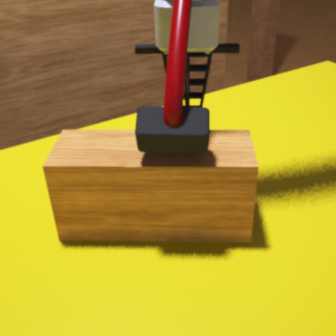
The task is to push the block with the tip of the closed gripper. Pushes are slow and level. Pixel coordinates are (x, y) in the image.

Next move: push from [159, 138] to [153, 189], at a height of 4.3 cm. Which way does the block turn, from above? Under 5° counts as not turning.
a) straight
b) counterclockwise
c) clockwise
a
